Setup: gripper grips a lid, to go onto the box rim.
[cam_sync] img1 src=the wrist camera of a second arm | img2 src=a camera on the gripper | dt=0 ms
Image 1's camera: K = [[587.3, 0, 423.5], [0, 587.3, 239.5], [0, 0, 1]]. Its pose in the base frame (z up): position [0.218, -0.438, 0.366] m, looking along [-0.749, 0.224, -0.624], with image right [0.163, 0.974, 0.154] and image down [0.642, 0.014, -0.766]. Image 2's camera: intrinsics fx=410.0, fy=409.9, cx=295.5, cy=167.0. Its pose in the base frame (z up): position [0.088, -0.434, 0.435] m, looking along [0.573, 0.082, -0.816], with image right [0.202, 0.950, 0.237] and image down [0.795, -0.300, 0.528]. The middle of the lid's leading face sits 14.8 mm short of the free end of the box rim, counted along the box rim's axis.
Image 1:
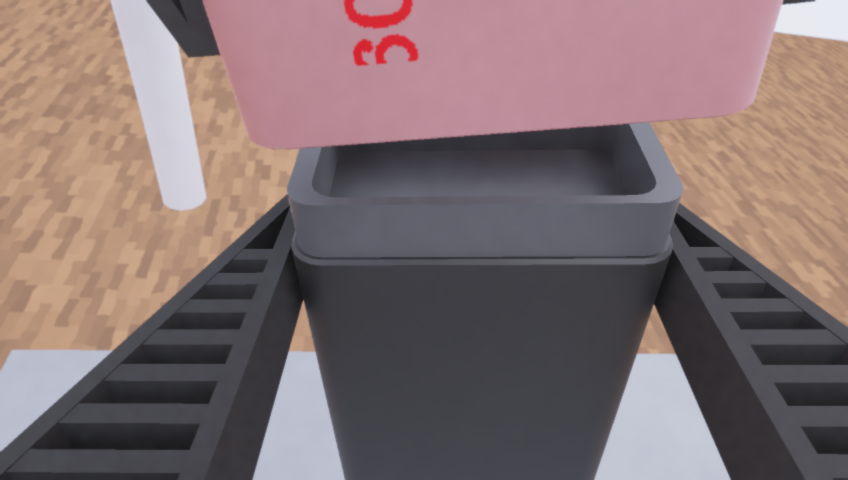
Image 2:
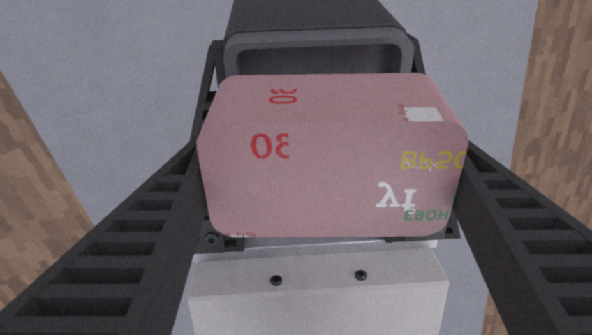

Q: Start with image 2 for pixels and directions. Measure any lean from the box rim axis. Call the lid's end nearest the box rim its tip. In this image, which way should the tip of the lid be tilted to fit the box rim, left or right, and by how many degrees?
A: Left, 4 degrees
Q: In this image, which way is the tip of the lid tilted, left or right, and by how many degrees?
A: Right, 4 degrees
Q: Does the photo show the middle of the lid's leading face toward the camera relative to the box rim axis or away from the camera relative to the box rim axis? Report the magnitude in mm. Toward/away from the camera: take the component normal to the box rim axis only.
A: away, 5.5 mm
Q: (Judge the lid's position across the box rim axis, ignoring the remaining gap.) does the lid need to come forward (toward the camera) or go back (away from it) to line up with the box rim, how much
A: forward, 5.5 mm
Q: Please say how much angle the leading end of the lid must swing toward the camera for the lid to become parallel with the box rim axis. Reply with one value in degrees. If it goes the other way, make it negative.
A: 1
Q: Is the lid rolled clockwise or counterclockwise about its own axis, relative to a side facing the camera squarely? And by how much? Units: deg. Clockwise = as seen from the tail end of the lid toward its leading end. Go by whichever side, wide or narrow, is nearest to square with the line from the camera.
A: clockwise, 6°
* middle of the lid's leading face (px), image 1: [486, 70]
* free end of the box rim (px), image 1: [478, 145]
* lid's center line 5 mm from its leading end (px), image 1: [485, 33]
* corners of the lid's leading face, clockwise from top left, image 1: [291, 41], [677, 6], [773, 114], [236, 154]
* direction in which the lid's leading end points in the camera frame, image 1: [0.10, 0.76, 0.65]
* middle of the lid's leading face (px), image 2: [324, 128]
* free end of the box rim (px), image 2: [319, 88]
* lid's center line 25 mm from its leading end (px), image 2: [329, 181]
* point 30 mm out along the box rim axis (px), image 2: [332, 139]
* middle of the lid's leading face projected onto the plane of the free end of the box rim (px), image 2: [319, 105]
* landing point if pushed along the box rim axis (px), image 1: [481, 165]
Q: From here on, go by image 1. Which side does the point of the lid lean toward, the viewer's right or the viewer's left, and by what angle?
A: The viewer's right, 4°
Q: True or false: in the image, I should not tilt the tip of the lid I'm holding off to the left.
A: False
